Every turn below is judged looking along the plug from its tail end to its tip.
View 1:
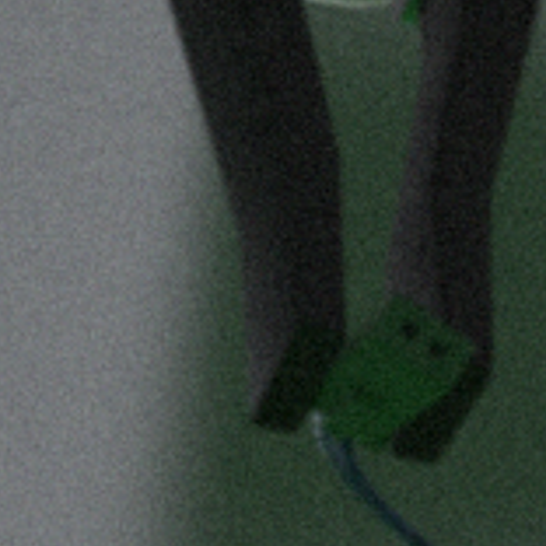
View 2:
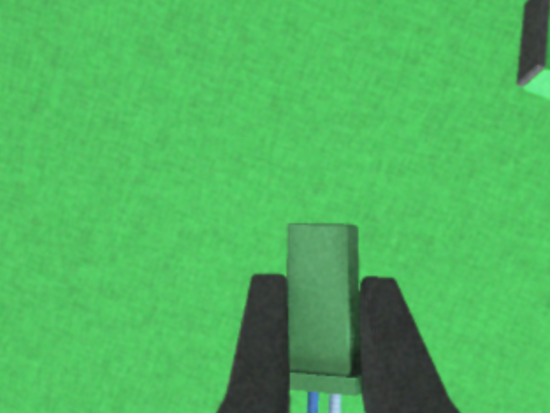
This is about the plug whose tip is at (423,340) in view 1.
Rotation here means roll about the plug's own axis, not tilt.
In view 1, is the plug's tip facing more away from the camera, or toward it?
Toward
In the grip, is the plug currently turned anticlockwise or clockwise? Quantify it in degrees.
23 deg anticlockwise
